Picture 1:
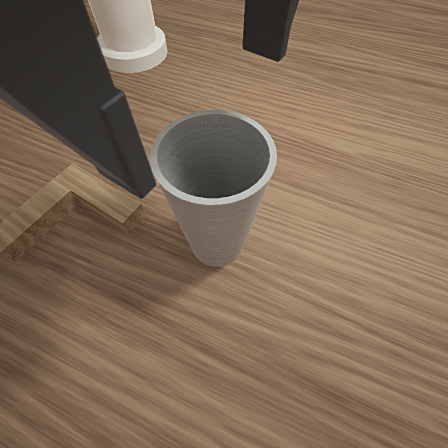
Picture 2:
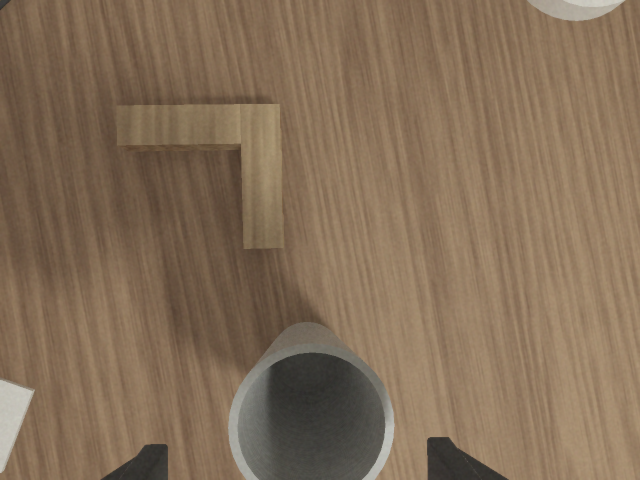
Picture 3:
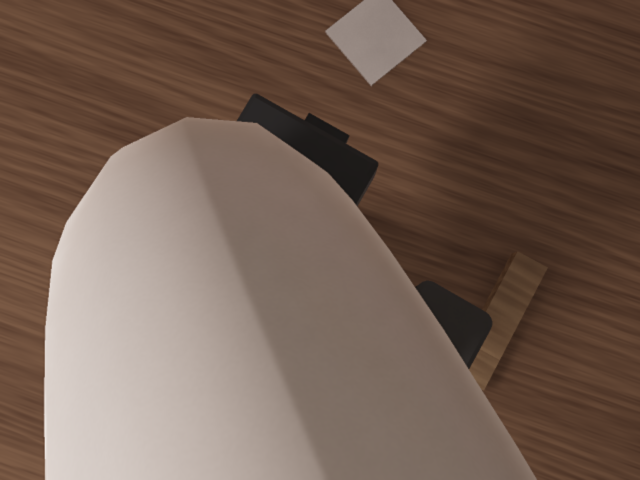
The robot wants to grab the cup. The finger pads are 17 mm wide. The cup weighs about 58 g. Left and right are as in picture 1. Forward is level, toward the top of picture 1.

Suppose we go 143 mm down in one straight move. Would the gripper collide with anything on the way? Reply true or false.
true
